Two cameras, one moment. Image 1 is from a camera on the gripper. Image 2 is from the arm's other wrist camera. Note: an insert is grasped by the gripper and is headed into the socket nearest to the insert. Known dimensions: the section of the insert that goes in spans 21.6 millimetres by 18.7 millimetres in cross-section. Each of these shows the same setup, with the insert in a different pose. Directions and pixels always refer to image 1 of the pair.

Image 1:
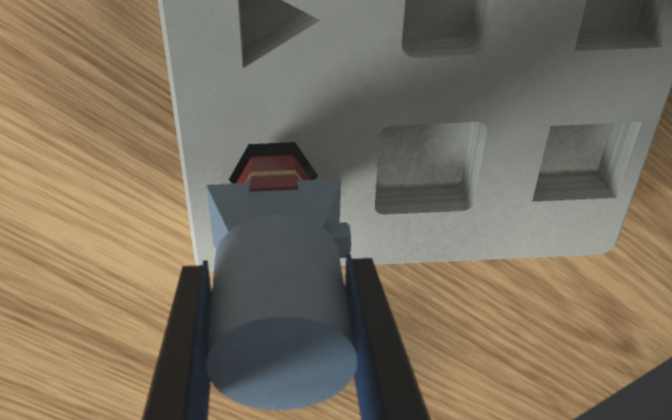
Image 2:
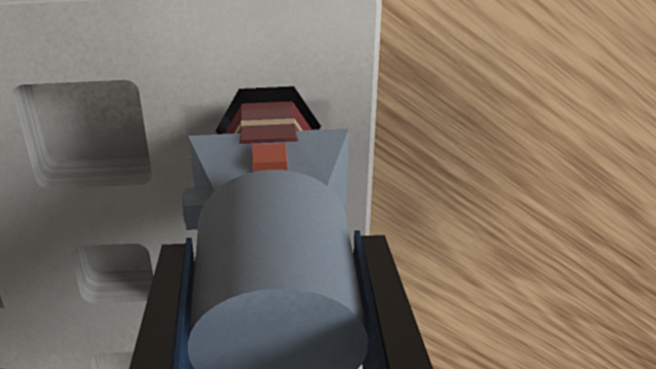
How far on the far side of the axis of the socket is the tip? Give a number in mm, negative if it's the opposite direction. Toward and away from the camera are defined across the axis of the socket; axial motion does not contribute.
0.0
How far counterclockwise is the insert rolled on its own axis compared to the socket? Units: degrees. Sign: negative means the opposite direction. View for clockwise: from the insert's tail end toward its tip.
0.0
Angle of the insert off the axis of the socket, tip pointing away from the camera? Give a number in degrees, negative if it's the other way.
0.0
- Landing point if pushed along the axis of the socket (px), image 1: (273, 177)
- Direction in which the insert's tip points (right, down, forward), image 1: [-0.01, -0.59, 0.81]

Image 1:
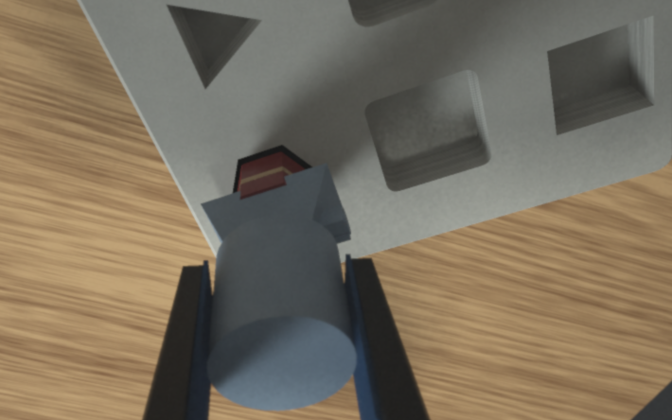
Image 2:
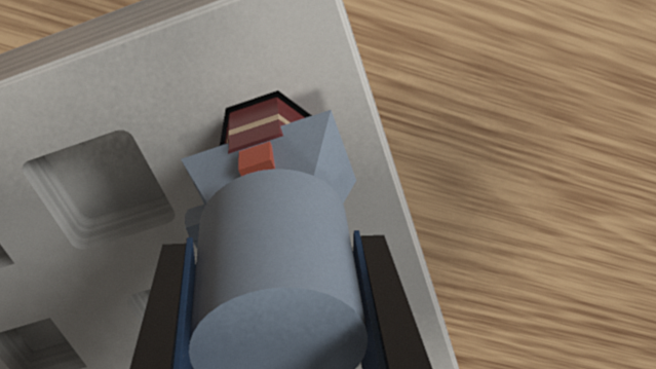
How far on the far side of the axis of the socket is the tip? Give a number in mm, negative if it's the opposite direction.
0.1
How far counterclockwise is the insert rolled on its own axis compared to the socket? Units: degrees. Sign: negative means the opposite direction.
0.0
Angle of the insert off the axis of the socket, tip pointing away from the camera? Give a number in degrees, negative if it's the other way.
0.0
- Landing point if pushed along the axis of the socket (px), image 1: (273, 185)
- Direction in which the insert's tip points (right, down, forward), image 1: [-0.01, -0.59, 0.81]

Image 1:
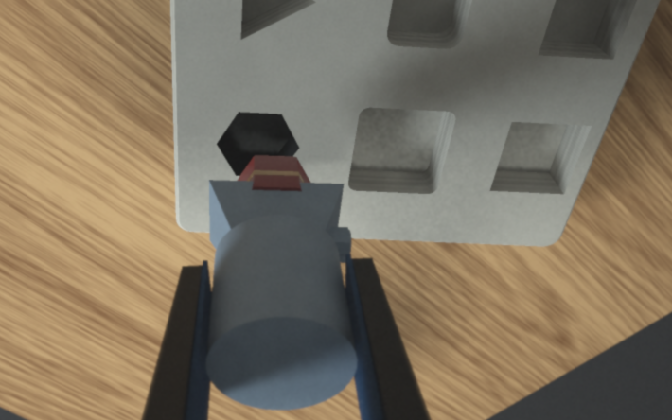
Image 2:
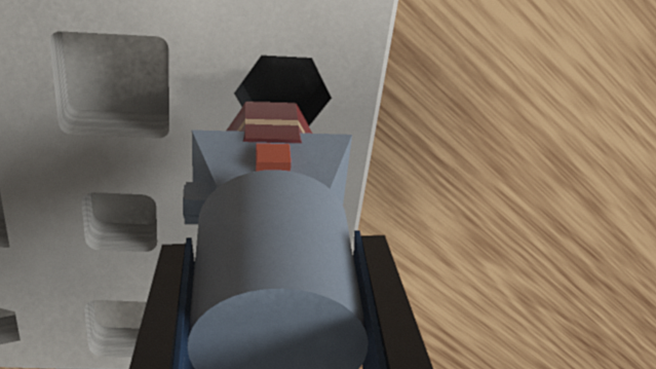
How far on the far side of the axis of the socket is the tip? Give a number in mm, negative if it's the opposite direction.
0.6
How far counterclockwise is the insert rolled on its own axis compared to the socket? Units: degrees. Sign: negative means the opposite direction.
1.2
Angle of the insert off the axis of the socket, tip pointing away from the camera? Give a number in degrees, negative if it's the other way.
0.0
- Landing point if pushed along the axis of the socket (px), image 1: (271, 147)
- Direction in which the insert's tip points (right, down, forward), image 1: [-0.01, -0.59, 0.81]

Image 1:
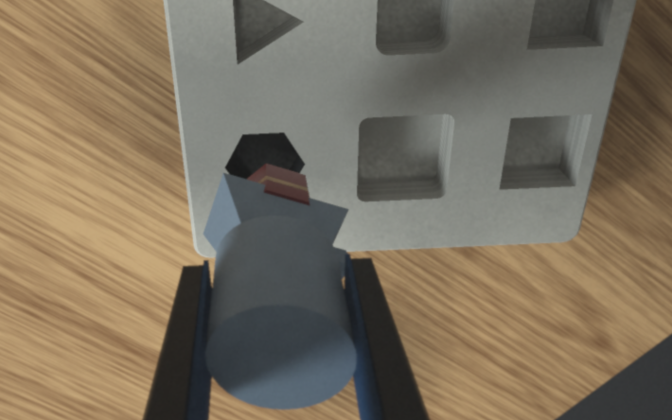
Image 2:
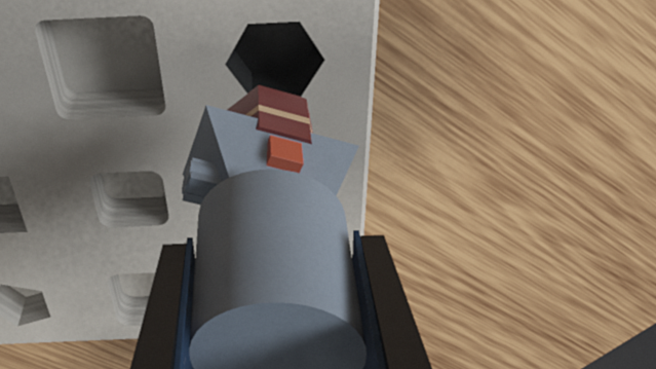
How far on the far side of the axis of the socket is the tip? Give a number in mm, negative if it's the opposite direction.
-1.7
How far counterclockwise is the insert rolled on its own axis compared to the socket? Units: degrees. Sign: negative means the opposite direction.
-20.9
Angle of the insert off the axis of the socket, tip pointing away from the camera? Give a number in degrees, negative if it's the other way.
0.0
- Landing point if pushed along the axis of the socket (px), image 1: (272, 160)
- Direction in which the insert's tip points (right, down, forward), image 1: [-0.01, -0.52, 0.86]

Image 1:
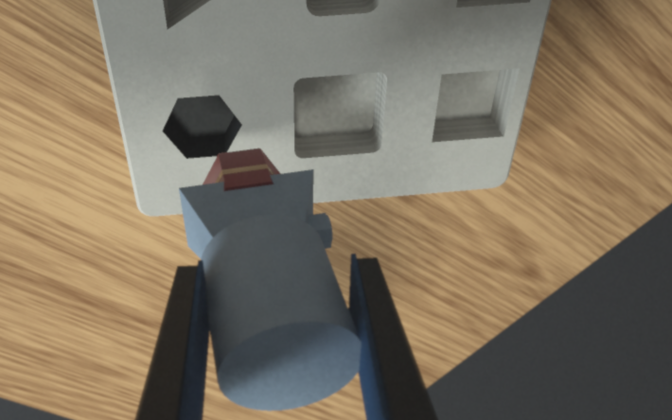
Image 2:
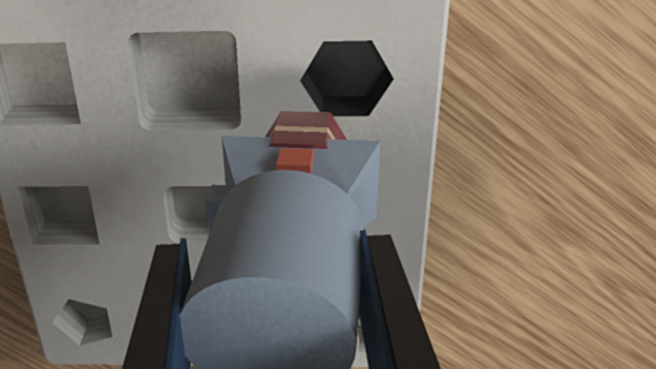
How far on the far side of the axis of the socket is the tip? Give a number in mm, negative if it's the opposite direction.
-2.7
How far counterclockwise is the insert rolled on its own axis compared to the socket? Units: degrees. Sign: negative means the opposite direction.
0.0
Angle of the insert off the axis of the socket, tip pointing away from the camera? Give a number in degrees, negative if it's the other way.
0.1
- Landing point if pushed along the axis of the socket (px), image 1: (235, 118)
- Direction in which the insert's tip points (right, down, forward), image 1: [-0.18, -0.62, 0.76]
